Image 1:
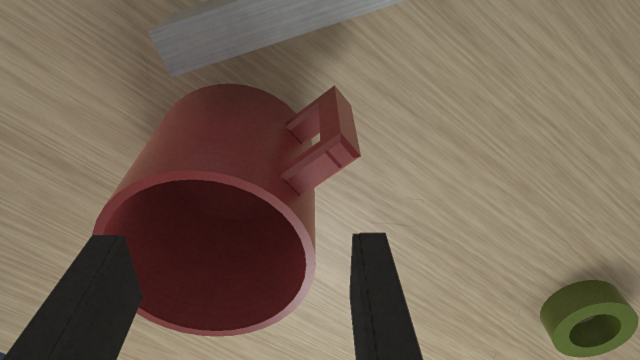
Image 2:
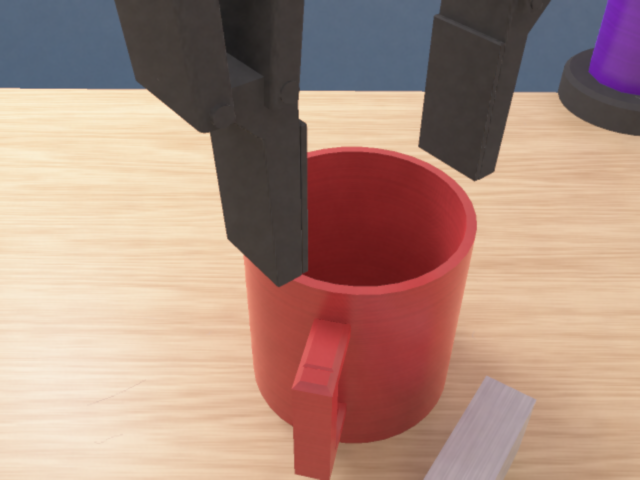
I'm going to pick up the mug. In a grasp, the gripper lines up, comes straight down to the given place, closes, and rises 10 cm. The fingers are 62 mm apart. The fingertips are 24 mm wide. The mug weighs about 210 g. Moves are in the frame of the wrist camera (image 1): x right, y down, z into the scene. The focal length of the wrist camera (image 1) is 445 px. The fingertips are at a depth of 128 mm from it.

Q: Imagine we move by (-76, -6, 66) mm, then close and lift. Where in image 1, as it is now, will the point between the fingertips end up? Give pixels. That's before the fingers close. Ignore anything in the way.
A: (95, 222)

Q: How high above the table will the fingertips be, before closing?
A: 48 mm

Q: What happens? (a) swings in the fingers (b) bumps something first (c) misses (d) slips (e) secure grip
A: e
